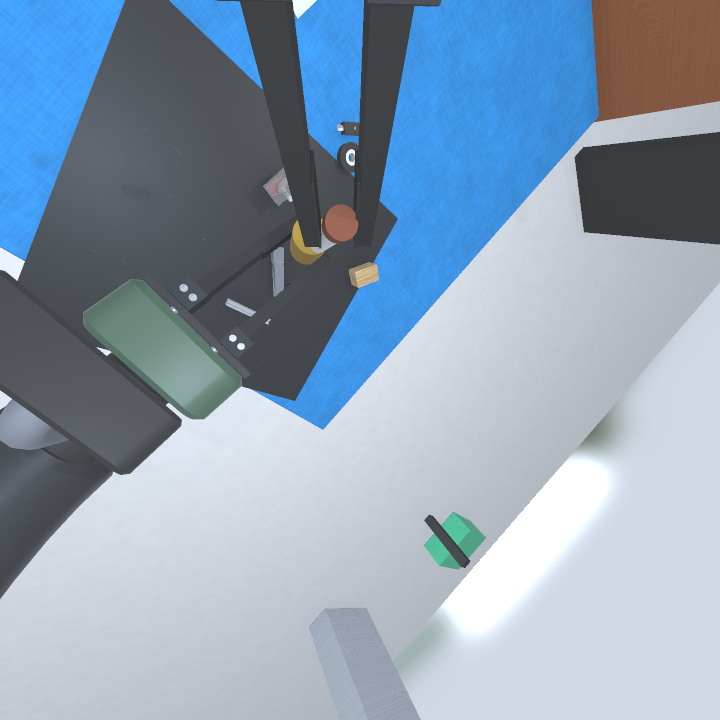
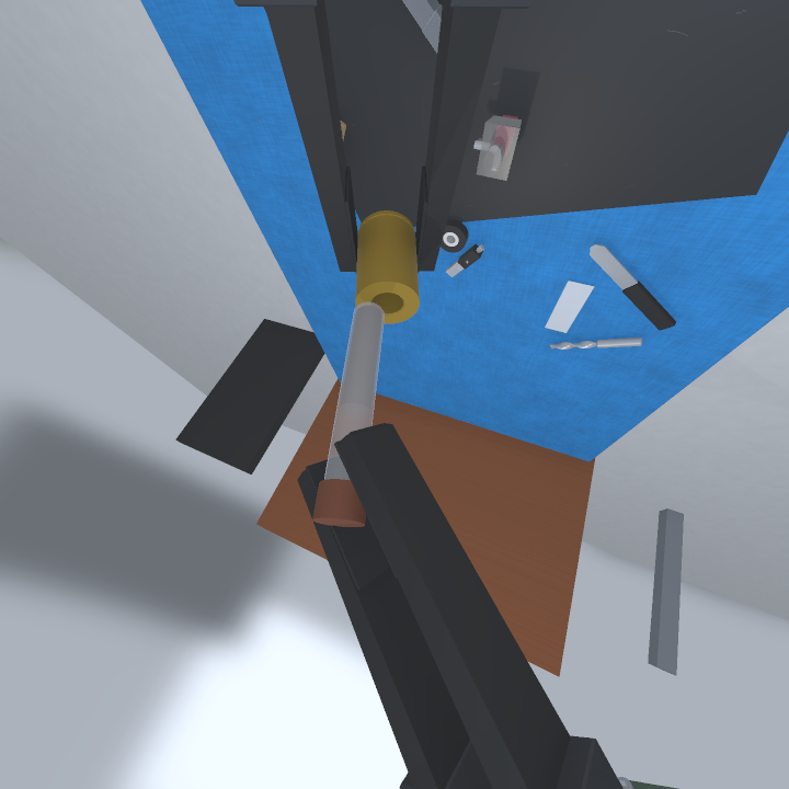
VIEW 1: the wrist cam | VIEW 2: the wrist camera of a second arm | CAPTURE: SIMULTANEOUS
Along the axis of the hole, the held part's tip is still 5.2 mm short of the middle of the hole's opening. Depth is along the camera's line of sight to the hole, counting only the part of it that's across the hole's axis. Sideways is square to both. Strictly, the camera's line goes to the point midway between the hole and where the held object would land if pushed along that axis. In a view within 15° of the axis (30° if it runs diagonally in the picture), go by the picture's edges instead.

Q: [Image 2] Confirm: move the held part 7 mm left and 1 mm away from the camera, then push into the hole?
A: Not yet. That move goes the wrong way. Swing the held part's back end 5° right and 5° away from the camera, pivoting on its tip. Shift the held part 7 mm right and 1 mm away from the camera. Then slide it straight in.
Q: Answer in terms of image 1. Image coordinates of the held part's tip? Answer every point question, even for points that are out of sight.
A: x=318, y=243
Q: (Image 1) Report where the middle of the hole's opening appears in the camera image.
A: x=311, y=234
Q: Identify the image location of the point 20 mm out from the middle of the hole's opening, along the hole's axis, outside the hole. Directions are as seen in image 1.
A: x=315, y=226
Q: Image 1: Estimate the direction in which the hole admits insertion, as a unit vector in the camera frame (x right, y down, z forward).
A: [-0.27, -0.12, 0.96]
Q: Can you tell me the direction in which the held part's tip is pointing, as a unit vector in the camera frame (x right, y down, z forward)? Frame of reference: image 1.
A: [-0.26, -0.25, 0.93]
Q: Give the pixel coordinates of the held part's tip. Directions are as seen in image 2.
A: x=369, y=312
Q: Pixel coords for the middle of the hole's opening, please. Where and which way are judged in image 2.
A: x=387, y=304
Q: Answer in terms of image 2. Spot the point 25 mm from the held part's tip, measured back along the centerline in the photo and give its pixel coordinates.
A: x=362, y=362
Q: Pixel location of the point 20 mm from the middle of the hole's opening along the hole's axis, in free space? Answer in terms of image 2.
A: x=388, y=344
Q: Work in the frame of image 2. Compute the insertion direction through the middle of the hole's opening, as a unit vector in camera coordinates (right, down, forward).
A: [-0.02, -0.91, 0.42]
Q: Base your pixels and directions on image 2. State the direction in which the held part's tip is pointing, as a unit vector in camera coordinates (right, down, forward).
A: [0.07, -0.87, 0.49]
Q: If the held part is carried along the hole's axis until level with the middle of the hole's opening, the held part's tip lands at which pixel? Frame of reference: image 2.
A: x=369, y=302
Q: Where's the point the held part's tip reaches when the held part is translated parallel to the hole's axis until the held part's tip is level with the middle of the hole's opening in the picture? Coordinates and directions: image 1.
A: x=317, y=245
